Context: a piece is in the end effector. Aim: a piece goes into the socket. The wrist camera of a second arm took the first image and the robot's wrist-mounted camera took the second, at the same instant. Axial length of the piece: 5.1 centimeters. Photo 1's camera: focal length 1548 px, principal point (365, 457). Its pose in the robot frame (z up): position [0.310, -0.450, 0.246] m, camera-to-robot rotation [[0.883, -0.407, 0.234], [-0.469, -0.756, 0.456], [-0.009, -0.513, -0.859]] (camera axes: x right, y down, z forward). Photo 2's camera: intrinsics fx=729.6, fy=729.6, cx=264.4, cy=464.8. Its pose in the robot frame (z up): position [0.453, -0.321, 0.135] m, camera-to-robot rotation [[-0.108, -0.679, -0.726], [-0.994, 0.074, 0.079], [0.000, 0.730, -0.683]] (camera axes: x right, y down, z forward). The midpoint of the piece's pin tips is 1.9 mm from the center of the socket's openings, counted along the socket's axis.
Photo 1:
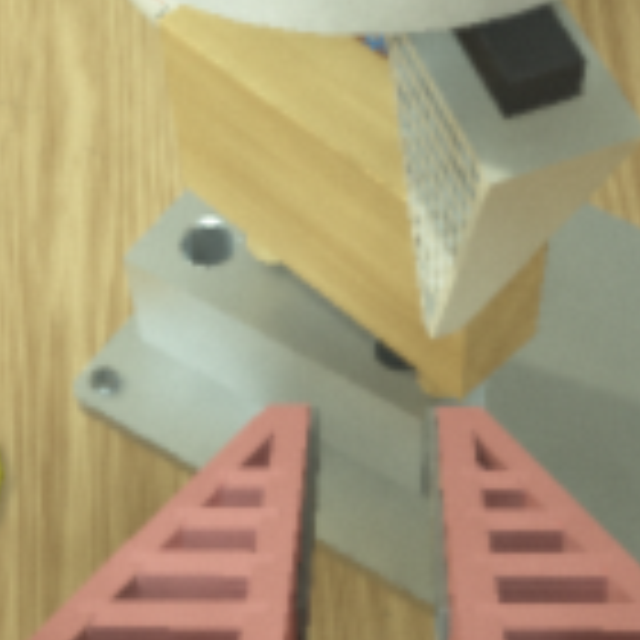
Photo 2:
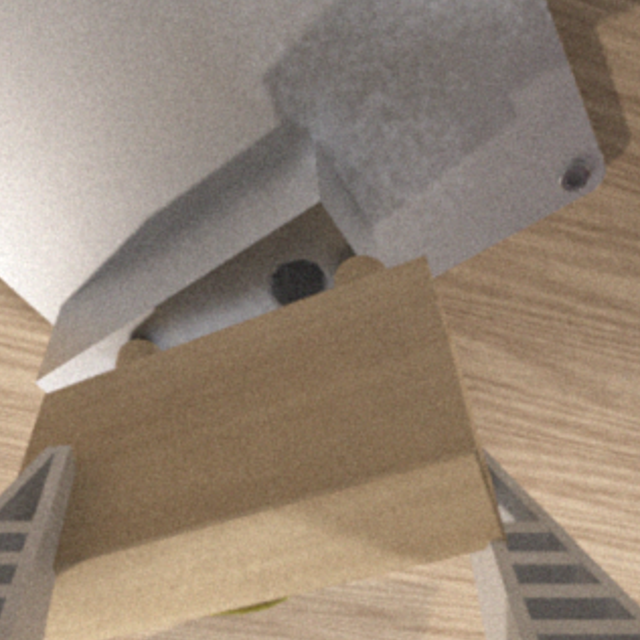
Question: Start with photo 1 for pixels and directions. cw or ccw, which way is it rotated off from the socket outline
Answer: cw
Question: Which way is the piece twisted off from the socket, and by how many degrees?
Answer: Clockwise, 11°
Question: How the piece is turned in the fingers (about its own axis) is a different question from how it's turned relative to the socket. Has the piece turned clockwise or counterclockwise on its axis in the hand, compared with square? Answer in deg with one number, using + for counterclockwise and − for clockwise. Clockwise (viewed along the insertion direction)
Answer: 24
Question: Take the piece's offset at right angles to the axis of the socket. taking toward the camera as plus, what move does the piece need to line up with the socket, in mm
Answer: -5 mm
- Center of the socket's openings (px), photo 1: (303, 293)
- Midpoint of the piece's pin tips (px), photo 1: (356, 309)
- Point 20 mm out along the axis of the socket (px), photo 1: (298, 219)
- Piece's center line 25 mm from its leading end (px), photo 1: (353, 213)
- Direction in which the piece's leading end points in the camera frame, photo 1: [0.01, 0.52, 0.85]
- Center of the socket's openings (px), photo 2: (202, 344)
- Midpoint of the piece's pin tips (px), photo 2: (246, 319)
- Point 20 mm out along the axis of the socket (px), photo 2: (195, 421)
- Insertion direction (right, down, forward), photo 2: [0.00, -0.73, 0.68]
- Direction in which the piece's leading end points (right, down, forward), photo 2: [0.01, -0.73, 0.68]
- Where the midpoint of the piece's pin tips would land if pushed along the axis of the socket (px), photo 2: (246, 312)
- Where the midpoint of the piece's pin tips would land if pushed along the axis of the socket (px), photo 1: (356, 316)
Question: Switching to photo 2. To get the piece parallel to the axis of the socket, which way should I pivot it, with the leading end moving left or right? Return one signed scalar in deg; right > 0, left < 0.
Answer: -1
